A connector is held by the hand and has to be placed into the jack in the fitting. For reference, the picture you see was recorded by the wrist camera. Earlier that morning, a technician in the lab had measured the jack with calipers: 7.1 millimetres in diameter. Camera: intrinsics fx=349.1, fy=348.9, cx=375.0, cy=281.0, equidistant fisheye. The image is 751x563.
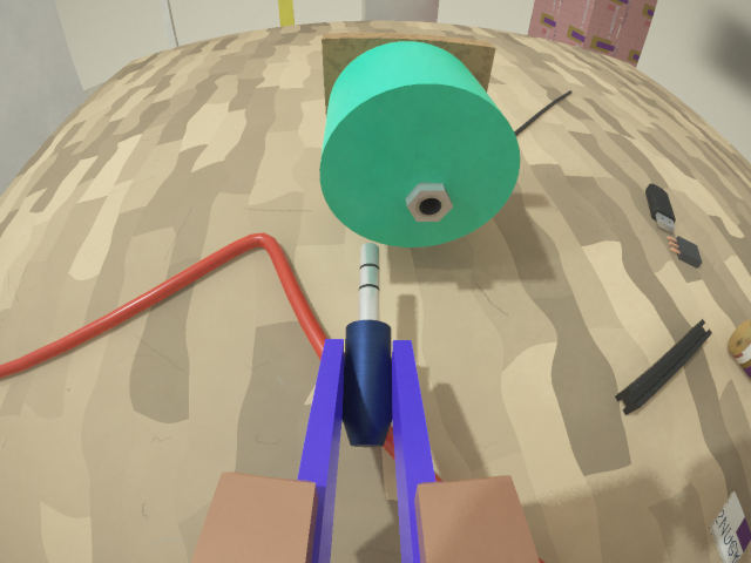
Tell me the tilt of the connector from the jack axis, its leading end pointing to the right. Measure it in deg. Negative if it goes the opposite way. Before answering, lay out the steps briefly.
Leading end at (369, 246)
50 mm back along its center line: (367, 396)
If it were straight, that would be at (377, 392)
The difference has a component of 12.3 px to the left
At about 3.77 px/mm, that's 12.3 / 3.77 = 3.3 mm
Its tail end leans asin(3.3 / 50) = 4° that way, so its leading end points to the right
So: 4

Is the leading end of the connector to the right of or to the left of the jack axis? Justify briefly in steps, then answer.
Leading end at (369, 246), jack at (430, 206)
Gap along the axis ≈ 1.5 mm
Pushed straight in, it lands at (369, 243)
Its miss has a component of 65.1 px to the left
Scale that way ≈ 3.1 px/mm
Offset = 65.1 / 3.1 = 21.0 mm
So: Left

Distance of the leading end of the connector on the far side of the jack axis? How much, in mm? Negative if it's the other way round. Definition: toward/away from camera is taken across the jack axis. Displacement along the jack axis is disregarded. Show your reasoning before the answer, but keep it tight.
Leading end at (369, 246), jack at (430, 206)
Gap along the axis ≈ 1.5 mm
Pushed straight in, it lands at (369, 243)
Its miss has a component of 28.7 px further from the camera
Scale that way ≈ 2.2 px/mm
Offset = 28.7 / 2.2 = 13.0 mm
So: 13.0

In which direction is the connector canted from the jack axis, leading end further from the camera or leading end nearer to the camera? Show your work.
If it were straight, the connector would be seen about 48° from end-on
It's seen about 53° from end-on
Its tail end leans 53 - 48 = 5° further from the camera, so its leading end points nearer to the camera
So: Nearer

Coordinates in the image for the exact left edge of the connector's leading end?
(363, 247)

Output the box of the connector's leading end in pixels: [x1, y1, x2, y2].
[363, 242, 376, 250]

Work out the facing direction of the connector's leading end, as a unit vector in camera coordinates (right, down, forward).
[0.01, -0.85, 0.52]
